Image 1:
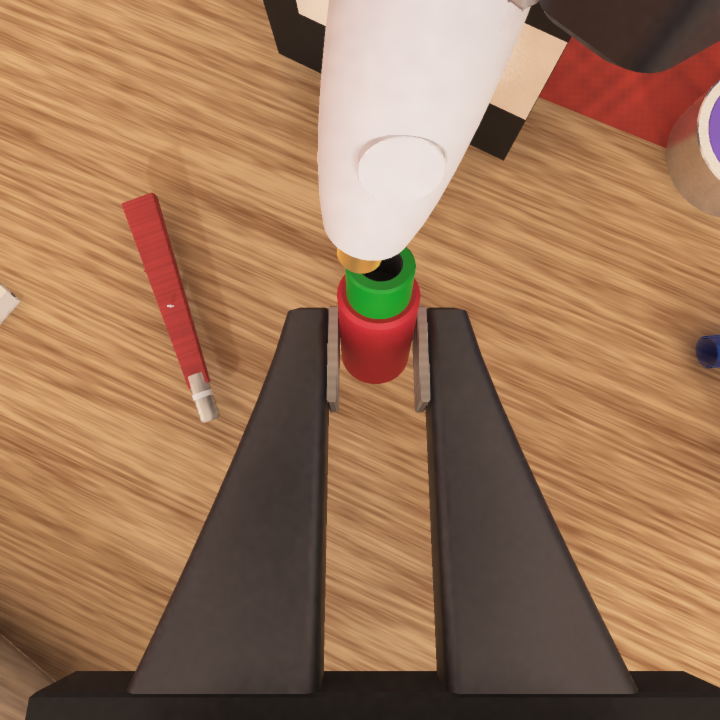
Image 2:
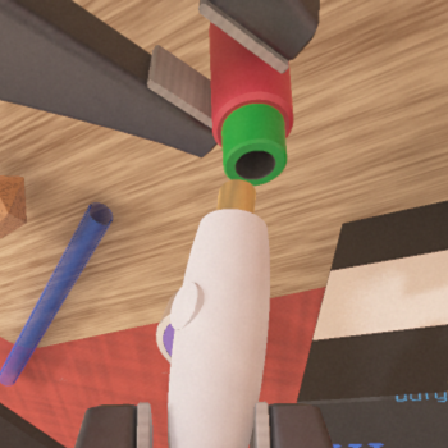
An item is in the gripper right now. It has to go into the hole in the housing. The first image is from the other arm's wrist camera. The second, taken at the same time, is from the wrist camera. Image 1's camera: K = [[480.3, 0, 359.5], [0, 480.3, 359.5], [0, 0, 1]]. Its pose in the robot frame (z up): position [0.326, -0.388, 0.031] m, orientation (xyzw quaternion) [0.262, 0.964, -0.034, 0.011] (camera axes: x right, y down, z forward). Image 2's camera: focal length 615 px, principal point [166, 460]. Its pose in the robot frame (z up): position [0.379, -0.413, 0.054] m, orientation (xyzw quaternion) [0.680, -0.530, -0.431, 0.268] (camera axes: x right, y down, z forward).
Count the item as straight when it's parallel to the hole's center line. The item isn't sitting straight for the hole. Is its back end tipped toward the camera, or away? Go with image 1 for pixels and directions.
Toward
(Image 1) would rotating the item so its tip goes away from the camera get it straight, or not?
no
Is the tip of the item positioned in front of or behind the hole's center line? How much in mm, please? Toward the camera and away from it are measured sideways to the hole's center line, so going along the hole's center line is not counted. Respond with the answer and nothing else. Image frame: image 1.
in front, 6.6 mm
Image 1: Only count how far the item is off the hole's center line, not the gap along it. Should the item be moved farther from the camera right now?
Yes
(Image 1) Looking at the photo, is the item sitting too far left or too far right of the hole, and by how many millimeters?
Too far left, 2.8 mm
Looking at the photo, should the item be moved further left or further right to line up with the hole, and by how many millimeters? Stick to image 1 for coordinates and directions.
Further right, 2.8 mm
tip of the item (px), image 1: [359, 255]
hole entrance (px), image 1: [380, 262]
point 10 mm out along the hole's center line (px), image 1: [383, 213]
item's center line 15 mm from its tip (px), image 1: [384, 160]
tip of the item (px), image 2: [237, 191]
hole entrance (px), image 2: [255, 165]
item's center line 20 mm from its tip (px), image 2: [222, 317]
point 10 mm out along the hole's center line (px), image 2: [258, 218]
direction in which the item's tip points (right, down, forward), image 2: [0.13, -0.98, 0.17]
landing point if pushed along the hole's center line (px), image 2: [235, 136]
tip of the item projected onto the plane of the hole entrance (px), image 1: [359, 300]
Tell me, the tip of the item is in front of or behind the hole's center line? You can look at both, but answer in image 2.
in front
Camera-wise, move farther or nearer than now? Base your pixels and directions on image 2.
Farther
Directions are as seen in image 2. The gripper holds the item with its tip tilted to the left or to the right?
The tip is tilted to the right.
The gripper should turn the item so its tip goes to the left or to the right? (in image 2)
So the tip goes to the left.
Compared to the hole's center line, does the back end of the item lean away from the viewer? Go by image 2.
yes
